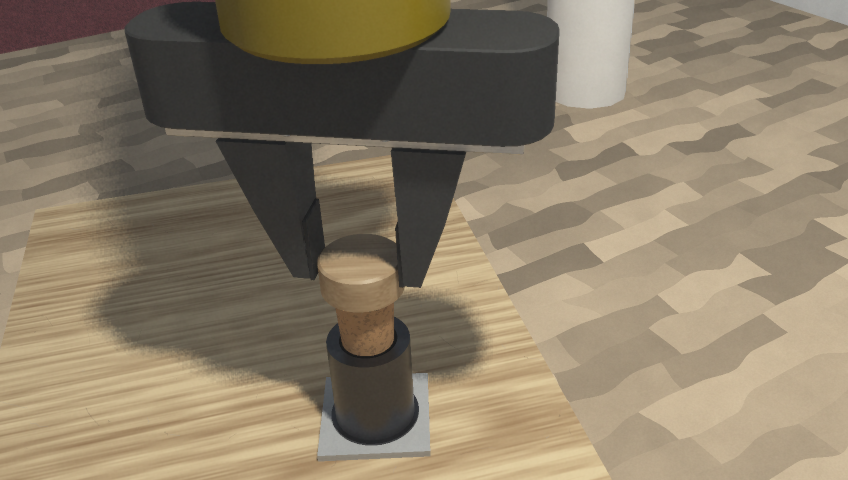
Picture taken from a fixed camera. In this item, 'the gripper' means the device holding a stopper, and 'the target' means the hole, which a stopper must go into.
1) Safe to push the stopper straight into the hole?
Yes. It's lined up and straight, so slide it straight in.
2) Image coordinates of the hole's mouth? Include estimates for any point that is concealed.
(368, 338)
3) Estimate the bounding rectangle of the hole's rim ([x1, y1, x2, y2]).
[338, 320, 397, 358]
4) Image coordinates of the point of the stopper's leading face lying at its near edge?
(369, 355)
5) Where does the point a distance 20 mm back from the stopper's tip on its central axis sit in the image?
(364, 300)
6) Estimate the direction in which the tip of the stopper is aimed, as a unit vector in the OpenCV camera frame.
[0.02, 0.83, 0.56]
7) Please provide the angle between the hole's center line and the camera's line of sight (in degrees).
49
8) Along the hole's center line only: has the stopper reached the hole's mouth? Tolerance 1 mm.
Yes
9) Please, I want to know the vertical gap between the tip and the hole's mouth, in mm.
0.2
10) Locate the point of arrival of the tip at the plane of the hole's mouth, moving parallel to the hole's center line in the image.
(367, 338)
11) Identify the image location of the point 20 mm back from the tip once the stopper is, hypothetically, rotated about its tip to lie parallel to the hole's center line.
(364, 300)
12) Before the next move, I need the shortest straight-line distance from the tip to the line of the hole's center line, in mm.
0.2
